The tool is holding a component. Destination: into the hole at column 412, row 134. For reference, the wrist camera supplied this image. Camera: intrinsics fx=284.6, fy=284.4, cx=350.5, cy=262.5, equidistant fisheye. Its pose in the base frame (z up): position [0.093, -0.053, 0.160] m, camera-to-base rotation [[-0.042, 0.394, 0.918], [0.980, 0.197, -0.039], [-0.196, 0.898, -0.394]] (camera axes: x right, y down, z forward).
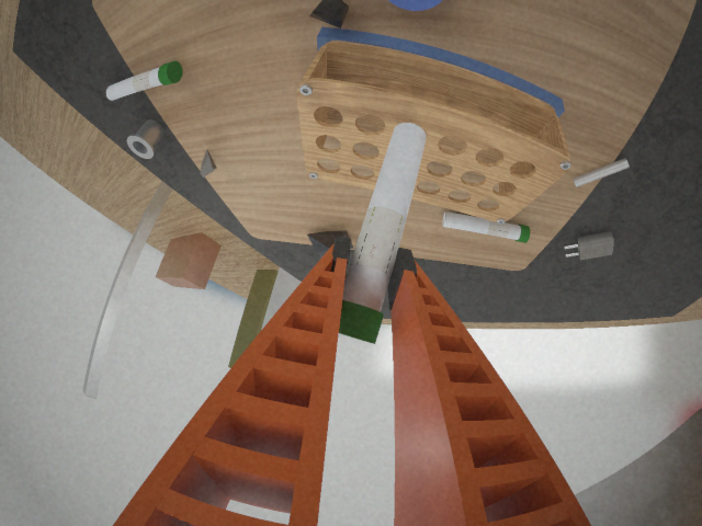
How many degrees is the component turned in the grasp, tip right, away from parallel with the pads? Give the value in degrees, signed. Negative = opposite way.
8
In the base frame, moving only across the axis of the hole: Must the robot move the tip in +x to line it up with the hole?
yes
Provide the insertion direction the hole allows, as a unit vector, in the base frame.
[-0.11, 0.00, -0.99]
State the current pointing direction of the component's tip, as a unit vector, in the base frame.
[-0.14, 0.10, -0.98]
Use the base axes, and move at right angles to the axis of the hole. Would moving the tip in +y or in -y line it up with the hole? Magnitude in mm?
+y, 2.5 mm
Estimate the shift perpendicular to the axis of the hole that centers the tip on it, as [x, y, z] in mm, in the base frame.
[14.2, 2.5, -1.5]
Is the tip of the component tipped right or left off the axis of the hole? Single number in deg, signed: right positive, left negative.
6
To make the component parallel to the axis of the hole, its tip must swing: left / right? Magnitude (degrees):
left, 6°
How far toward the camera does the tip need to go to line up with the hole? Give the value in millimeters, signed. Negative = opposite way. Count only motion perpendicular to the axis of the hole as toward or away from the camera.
-14.5
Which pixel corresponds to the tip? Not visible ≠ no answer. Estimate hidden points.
(410, 133)
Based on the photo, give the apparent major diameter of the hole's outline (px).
30 px
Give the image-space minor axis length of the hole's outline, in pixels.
21 px
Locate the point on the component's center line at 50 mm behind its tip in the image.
(380, 236)
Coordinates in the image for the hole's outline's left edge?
(397, 132)
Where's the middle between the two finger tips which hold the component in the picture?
(369, 261)
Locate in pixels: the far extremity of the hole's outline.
(410, 144)
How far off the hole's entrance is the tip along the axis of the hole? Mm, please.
13.7 mm
